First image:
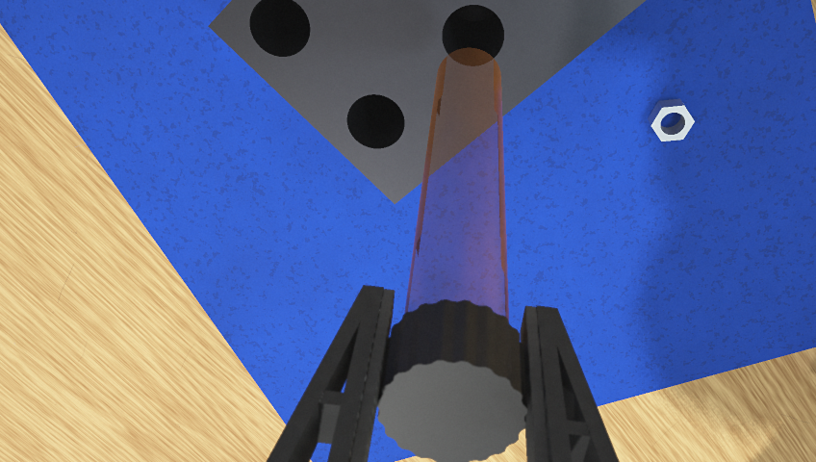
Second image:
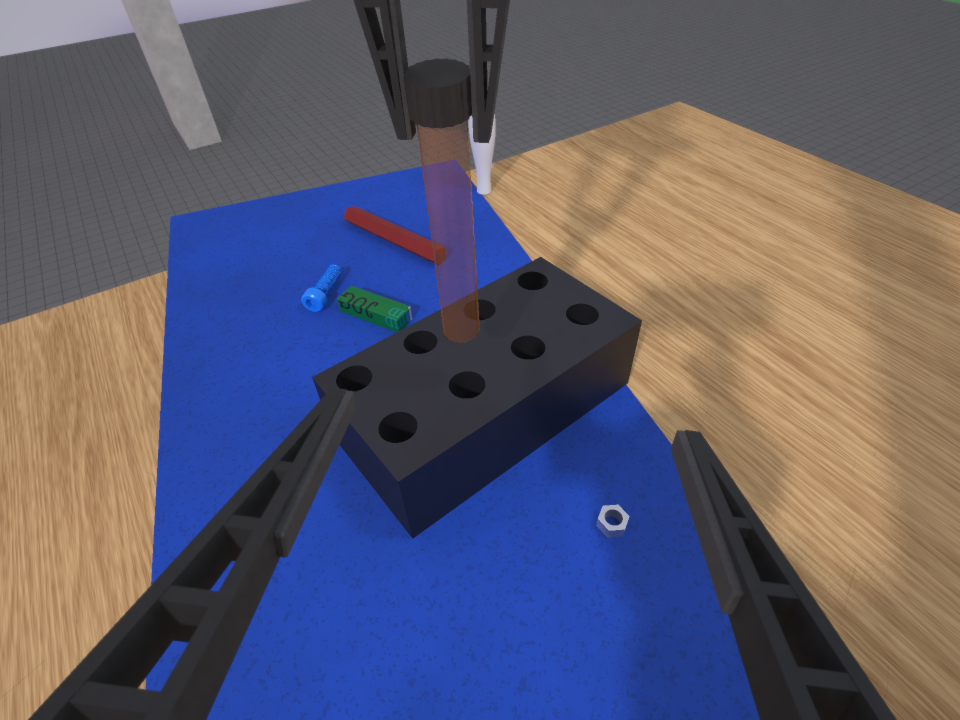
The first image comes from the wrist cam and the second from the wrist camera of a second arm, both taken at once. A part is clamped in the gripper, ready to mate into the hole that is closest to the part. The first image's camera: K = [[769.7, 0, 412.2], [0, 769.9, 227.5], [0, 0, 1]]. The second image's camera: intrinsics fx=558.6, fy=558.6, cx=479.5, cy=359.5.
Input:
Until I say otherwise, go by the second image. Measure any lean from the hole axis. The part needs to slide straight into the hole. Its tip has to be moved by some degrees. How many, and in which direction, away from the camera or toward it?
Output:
4 degrees, toward the camera.
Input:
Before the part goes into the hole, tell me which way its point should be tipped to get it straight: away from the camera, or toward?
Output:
Toward
